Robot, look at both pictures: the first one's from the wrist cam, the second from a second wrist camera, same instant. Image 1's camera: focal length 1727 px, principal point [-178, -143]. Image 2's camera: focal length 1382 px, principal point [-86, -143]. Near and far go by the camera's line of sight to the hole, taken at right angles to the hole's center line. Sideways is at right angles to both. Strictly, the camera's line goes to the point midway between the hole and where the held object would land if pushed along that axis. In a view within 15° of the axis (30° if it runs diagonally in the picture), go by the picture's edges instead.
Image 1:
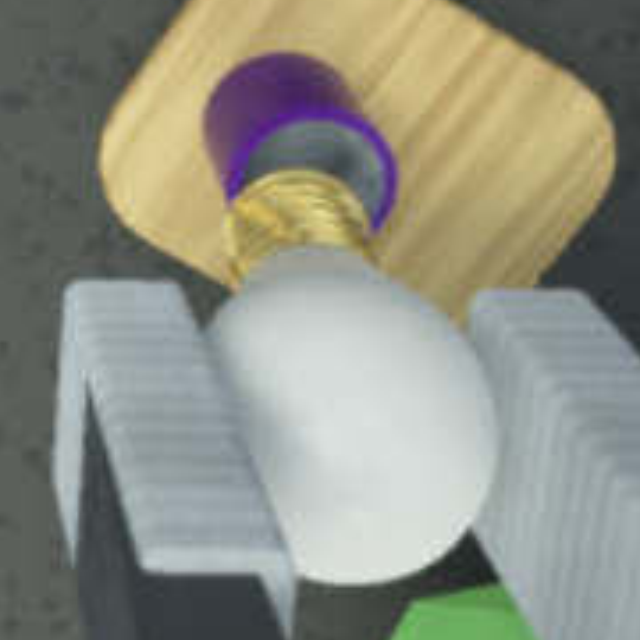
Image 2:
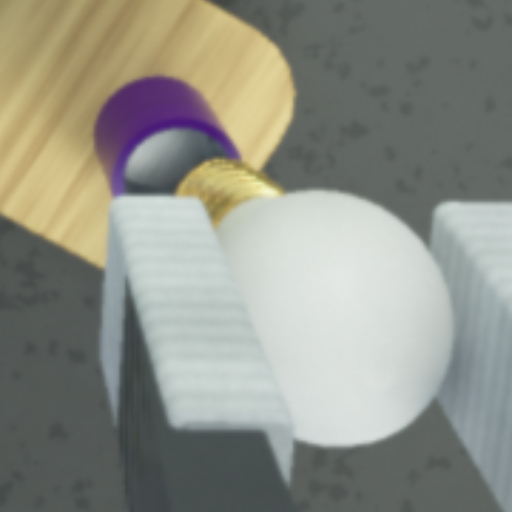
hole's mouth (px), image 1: [312, 185]
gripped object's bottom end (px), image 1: [296, 226]
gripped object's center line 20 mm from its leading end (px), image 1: [325, 371]
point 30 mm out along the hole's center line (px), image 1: [409, 371]
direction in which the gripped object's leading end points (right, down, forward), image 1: [0.14, -0.35, 0.93]
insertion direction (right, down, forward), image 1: [0.04, -0.27, 0.96]
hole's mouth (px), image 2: [178, 181]
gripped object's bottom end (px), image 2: [222, 209]
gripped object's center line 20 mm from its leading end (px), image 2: [298, 288]
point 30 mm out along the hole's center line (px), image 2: [250, 324]
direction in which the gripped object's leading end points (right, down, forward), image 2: [-0.14, -0.12, 0.98]
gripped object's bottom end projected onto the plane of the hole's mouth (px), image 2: [205, 179]
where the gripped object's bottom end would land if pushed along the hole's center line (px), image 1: [277, 186]
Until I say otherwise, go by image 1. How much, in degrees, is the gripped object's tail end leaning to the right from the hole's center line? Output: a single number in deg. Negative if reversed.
-8
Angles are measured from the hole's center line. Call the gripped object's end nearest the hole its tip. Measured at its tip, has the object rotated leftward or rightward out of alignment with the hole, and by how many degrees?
Rightward, 8°
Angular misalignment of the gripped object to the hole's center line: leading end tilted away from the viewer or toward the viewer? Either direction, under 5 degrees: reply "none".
none
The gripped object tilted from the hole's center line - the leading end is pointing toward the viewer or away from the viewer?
toward
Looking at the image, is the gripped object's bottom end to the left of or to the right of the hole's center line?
left
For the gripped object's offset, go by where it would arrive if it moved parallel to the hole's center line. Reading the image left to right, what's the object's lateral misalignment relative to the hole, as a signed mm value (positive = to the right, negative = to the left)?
-2.8 mm
